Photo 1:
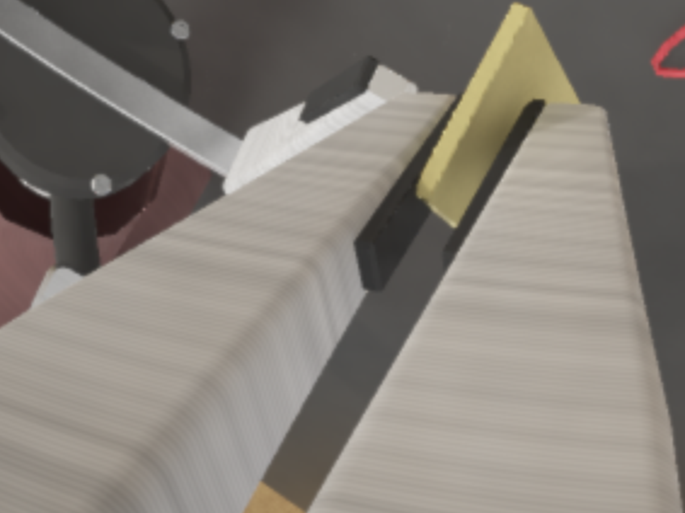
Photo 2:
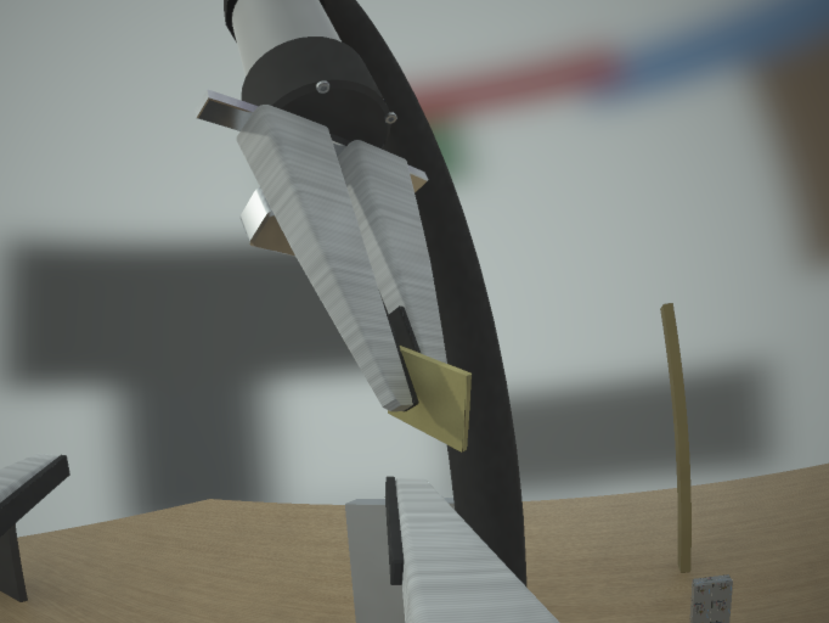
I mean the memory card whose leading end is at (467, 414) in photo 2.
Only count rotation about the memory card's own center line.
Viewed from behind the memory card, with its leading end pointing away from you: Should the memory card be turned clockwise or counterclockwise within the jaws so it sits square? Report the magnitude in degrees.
Counterclockwise, 20°
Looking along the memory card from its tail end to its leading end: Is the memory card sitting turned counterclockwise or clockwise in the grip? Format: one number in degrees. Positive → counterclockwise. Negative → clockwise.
-20
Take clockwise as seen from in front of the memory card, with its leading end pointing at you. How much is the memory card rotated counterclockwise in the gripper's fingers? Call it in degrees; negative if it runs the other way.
20
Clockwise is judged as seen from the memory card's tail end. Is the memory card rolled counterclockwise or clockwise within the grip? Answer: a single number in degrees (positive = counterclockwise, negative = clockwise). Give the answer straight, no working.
-20
